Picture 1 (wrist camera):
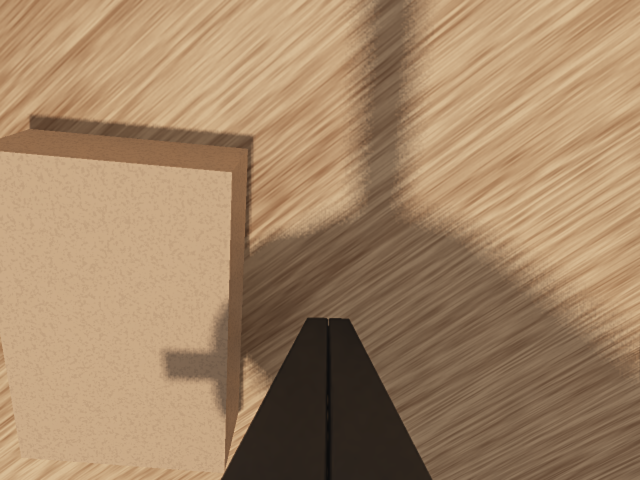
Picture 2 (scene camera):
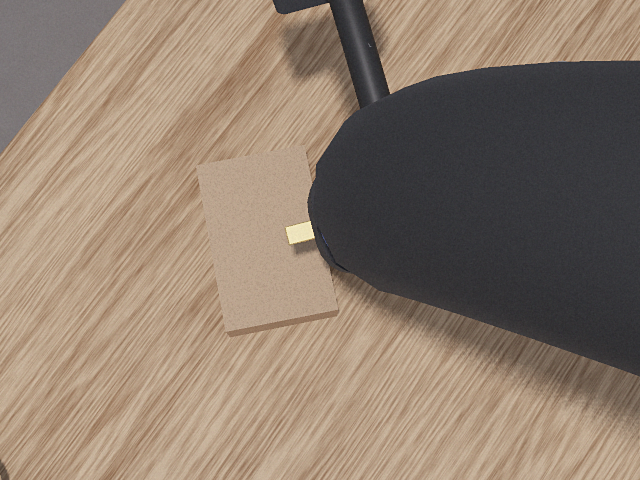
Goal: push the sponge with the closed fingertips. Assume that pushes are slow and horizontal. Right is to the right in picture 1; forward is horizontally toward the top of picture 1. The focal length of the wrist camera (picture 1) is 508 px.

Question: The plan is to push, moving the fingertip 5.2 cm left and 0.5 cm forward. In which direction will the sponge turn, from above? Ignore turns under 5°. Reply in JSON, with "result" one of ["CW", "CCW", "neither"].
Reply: {"result": "neither"}

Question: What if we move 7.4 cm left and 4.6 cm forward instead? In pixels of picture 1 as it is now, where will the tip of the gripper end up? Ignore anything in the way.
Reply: (46, 175)

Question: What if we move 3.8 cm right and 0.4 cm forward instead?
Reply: (458, 318)

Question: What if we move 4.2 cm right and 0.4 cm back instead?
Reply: (469, 341)
